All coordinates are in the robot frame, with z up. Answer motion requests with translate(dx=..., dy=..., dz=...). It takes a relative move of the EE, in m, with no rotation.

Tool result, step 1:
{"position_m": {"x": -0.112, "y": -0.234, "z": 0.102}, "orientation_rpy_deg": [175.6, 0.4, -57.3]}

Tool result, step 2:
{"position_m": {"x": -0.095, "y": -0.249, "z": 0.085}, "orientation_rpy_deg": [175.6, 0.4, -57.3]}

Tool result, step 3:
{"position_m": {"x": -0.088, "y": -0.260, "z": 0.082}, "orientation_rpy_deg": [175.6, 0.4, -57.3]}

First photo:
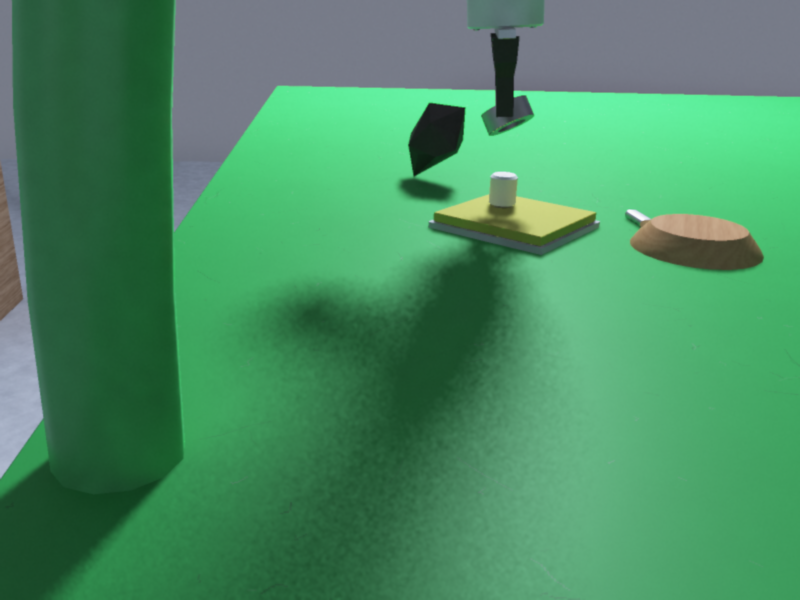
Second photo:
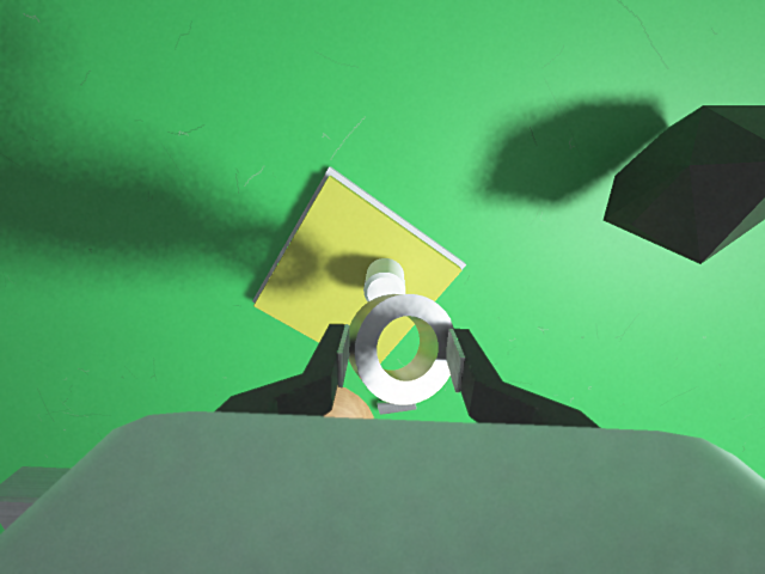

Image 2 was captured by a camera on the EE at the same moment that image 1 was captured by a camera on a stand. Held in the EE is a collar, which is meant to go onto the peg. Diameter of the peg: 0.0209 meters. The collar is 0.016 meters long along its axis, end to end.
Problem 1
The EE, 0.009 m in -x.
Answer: translate(dx=-0.009, dy=0.000, dz=0.000)
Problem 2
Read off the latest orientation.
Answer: [175.6, 0.4, -57.3]
